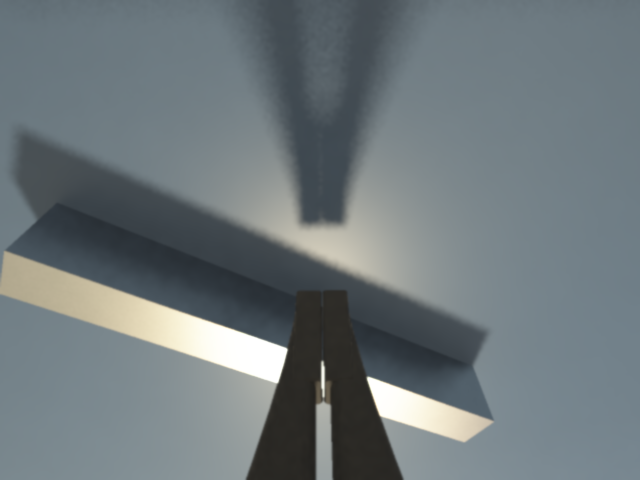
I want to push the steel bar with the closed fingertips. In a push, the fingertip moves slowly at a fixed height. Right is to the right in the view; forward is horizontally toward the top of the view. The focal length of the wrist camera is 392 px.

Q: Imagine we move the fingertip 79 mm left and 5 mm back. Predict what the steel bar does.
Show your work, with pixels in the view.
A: The push goes from (322, 302) to (59, 316).
In the view, it goes mostly left.
The center of mass is at (286, 337). Projected to the push's height, it's at (284, 356).
The push's line passes above the center of mass.
Pushing left, above the center of mass, turns it counterclockwise.
Answer: It slides, and turns counterclockwise by about 15° (seen from above).

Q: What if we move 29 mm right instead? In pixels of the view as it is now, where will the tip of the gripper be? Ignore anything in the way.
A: (420, 301)

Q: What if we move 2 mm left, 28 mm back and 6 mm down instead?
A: (316, 350)

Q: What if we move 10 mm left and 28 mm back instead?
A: (291, 362)

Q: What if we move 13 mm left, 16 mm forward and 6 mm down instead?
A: (276, 247)
